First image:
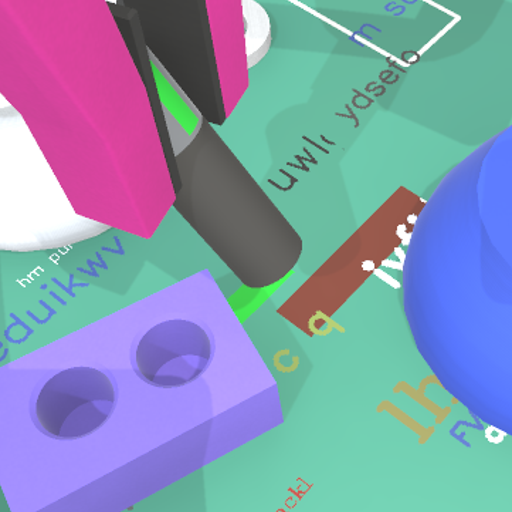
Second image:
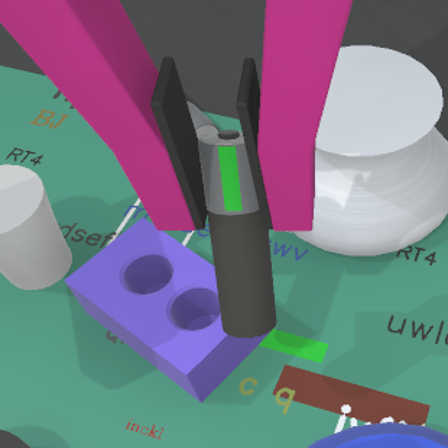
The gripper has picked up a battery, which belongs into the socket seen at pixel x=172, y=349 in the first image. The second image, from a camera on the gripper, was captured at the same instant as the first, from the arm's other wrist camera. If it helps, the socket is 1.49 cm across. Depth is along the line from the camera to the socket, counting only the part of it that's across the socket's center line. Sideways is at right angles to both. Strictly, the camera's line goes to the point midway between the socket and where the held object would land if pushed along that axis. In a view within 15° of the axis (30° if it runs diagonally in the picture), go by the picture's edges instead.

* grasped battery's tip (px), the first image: [272, 260]
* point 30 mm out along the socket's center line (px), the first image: [141, 266]
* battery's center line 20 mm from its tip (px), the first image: [213, 191]
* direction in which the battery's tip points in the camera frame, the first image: [0.46, 0.62, 0.63]
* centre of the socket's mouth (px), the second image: [195, 306]
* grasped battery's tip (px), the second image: [249, 325]
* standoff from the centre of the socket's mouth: 12.6 mm
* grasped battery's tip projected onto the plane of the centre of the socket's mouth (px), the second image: [256, 348]
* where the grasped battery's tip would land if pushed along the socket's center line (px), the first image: [277, 293]
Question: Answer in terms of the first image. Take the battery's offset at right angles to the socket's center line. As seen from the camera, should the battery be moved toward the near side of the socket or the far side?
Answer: near
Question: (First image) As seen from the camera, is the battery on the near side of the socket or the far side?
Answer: far
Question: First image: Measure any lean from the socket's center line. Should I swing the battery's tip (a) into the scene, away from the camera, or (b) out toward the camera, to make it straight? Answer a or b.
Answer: a
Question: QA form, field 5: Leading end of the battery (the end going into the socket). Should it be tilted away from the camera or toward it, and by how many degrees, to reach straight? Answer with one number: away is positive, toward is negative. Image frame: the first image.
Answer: 19°
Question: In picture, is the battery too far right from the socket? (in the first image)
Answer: Yes
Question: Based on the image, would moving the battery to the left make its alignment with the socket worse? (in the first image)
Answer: No
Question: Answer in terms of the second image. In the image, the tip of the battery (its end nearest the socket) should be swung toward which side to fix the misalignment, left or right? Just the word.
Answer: right
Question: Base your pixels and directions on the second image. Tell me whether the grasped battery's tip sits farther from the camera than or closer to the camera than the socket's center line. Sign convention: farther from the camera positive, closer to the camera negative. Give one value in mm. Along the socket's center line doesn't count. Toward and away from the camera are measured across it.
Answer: -20.7
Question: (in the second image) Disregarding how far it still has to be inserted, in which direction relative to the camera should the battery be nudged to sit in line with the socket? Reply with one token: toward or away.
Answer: away
